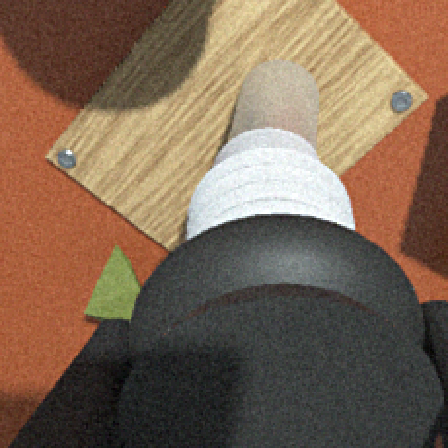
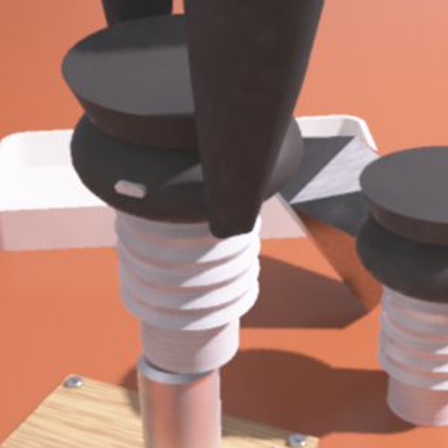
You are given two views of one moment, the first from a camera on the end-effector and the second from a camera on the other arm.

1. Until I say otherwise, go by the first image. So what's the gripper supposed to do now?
Swing the held part's back end 6° left, pivoting on its leading end. Shift the held part 3.8 mm away from the camera. Then push it straight on.
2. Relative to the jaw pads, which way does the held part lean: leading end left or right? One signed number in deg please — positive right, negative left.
0
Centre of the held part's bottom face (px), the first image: [267, 179]
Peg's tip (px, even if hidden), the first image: [266, 185]
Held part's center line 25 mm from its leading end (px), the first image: [270, 235]
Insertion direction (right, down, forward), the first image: [0.08, -0.69, 0.72]
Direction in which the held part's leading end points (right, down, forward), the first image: [-0.03, -0.70, 0.72]
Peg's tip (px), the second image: [177, 354]
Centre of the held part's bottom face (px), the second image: [189, 342]
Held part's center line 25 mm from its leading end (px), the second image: [188, 271]
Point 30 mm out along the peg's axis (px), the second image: [171, 264]
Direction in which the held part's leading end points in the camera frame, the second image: [0.04, 0.76, 0.65]
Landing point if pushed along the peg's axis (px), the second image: [189, 352]
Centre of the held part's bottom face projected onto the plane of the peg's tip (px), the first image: [268, 172]
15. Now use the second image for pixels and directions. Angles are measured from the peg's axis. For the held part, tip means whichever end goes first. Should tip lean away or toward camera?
toward
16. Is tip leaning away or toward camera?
away
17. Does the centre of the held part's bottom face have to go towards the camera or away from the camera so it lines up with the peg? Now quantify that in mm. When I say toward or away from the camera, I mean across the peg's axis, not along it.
0.3 mm towards
